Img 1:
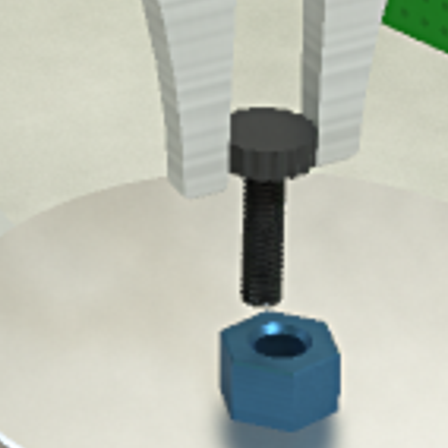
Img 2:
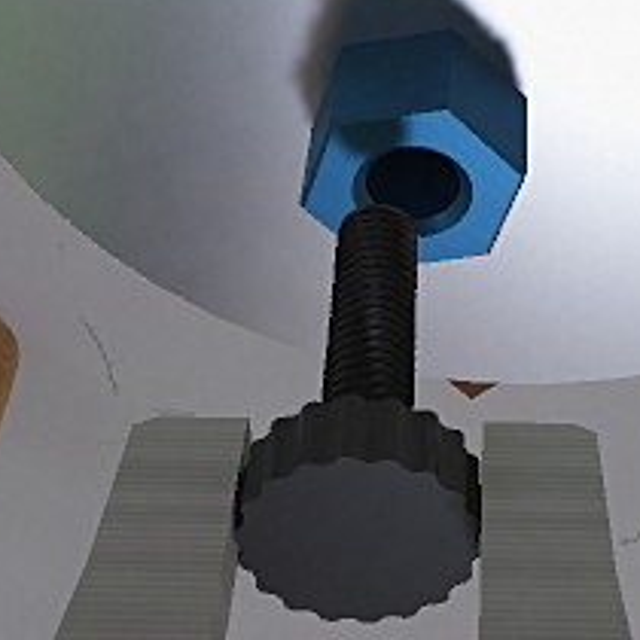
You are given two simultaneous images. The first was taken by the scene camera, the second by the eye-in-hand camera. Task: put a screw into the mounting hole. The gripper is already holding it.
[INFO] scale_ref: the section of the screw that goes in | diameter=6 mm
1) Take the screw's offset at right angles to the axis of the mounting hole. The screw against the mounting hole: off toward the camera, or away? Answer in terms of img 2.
toward the camera

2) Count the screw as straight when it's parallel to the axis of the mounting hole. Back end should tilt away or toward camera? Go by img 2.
away

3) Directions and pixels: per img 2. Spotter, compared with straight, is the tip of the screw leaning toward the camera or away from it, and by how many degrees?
Away from the camera, 2°

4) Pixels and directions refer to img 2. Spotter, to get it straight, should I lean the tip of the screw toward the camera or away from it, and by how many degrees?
Toward the camera, 2°

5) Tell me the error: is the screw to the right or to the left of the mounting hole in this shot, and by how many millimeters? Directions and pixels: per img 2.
To the left, 2 millimeters
